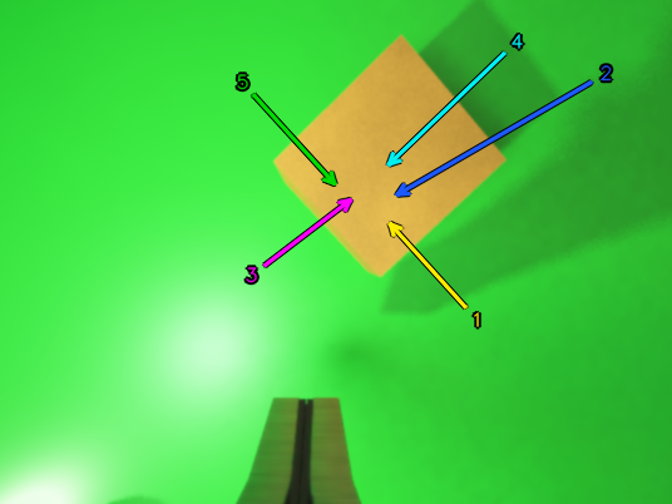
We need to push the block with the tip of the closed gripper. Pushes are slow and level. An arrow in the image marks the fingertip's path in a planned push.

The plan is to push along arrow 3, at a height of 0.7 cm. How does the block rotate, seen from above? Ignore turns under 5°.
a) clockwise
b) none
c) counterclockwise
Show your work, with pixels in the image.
The push goes from [265, 265] to [350, 200].
In the image, it goes mostly right.
The center of mass is at [381, 172]. Projected to the push's height, it's at [377, 178].
The push's line passes through the center of mass.
Pushing right, through the center of mass, slides it with almost no turn.
Answer: b
